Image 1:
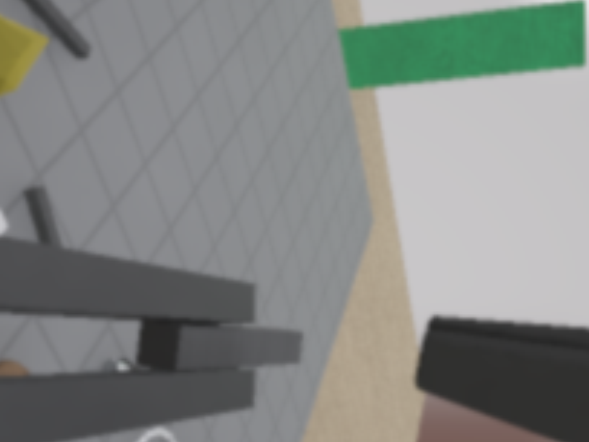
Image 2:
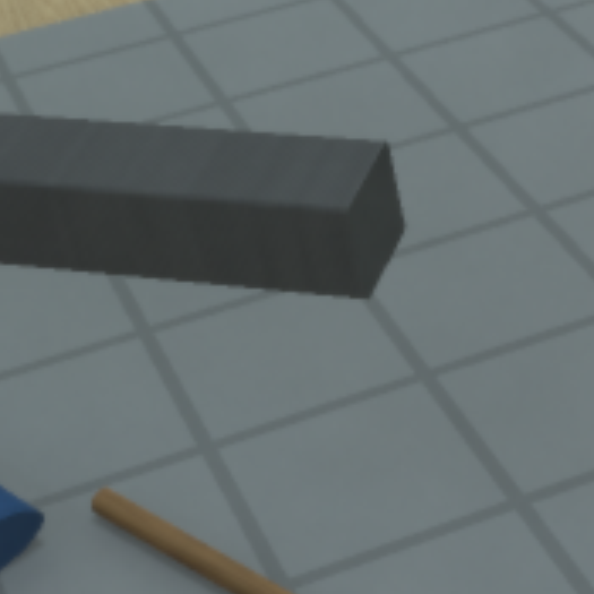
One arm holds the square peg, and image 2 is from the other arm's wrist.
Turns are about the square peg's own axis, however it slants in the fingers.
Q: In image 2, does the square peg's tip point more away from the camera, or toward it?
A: Toward

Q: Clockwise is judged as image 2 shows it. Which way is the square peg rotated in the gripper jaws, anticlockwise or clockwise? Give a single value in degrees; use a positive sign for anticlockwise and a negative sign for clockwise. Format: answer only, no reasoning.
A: 7

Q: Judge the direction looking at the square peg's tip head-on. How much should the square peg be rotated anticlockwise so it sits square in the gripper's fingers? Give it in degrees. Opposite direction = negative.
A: -7

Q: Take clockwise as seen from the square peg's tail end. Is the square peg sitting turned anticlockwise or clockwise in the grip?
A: Clockwise

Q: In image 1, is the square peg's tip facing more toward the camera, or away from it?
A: Away
